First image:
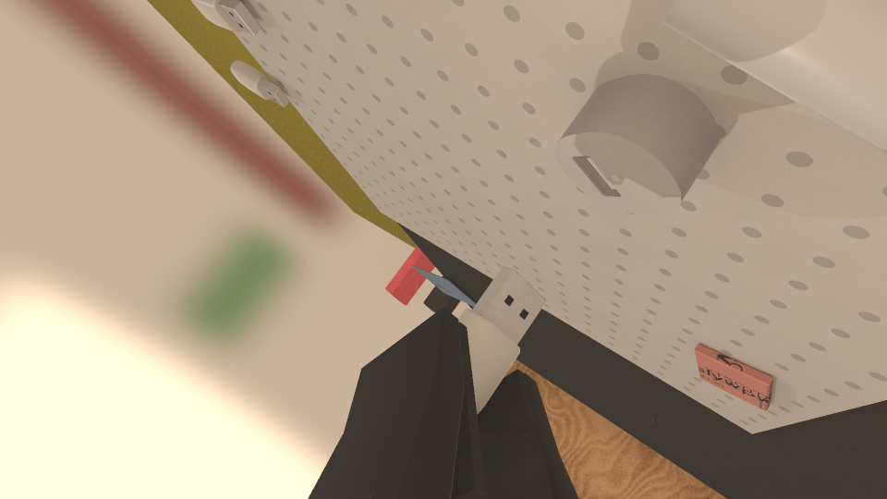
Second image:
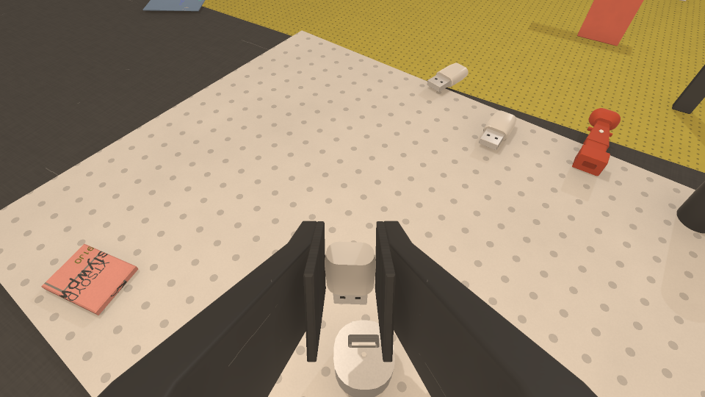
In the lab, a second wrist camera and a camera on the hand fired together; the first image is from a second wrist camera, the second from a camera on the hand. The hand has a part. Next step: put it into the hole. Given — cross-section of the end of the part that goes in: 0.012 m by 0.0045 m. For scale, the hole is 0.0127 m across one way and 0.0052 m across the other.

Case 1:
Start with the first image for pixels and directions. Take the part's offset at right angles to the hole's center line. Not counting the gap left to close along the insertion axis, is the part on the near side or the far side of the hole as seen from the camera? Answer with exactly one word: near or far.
far
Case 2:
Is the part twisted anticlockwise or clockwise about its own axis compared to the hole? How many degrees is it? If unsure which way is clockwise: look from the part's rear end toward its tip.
2 deg clockwise
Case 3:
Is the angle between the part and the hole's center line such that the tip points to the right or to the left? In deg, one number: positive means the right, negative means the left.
0
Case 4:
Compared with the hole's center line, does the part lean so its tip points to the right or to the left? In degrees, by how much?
0 deg
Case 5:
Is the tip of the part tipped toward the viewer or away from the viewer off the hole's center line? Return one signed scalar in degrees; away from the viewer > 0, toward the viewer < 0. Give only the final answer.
0
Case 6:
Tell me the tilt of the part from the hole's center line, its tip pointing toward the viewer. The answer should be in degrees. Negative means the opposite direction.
0
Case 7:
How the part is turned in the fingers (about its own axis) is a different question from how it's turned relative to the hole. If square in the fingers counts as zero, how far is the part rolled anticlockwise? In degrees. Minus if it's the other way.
-2
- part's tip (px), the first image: (525, 283)
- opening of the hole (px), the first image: (596, 176)
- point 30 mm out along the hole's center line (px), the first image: (517, 292)
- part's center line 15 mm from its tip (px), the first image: (485, 340)
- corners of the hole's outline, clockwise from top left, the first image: (570, 157), (588, 155), (622, 196), (603, 196)
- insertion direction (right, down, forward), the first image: [0.58, -0.79, 0.19]
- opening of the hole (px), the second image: (363, 341)
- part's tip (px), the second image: (350, 298)
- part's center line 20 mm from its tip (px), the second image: (350, 272)
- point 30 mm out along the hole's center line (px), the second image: (365, 312)
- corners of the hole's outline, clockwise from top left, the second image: (348, 334), (378, 334), (379, 347), (348, 347)
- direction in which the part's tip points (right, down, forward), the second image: [0.00, 0.63, 0.78]
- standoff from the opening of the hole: 25.6 mm
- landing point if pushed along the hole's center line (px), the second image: (350, 324)
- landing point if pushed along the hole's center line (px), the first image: (587, 192)
